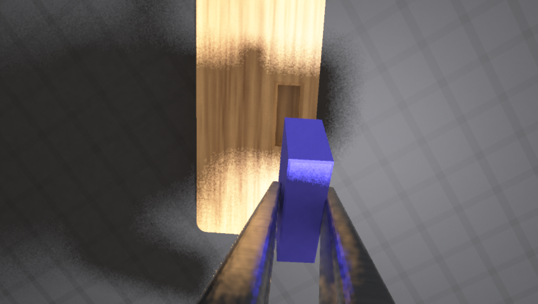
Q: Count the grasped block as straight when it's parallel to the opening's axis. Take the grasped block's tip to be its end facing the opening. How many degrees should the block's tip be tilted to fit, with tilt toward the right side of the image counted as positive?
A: 4°
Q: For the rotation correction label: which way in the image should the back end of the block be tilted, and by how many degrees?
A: Left, 4°
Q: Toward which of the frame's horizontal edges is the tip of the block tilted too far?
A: Toward the top edge
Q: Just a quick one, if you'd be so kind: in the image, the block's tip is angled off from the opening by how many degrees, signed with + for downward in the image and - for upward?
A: -17°
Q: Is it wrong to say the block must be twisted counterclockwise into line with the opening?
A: No
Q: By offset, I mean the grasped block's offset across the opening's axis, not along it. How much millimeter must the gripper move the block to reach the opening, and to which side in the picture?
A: 4.1 mm to the left
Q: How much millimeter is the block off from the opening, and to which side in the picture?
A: 4.1 mm to the right
